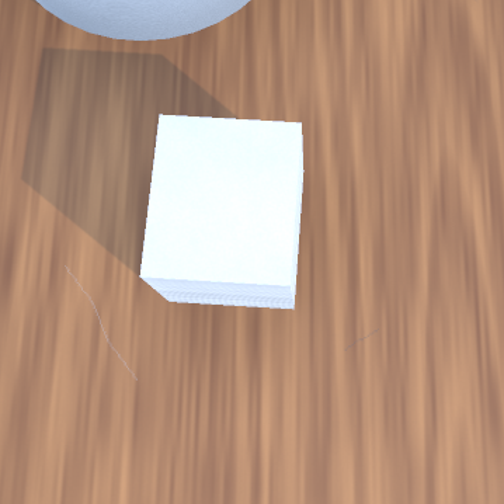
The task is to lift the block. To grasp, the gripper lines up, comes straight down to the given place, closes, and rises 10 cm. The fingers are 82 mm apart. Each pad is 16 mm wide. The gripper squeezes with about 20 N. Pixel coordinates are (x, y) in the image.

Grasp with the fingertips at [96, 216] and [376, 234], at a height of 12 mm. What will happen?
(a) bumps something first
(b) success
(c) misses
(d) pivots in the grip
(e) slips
b
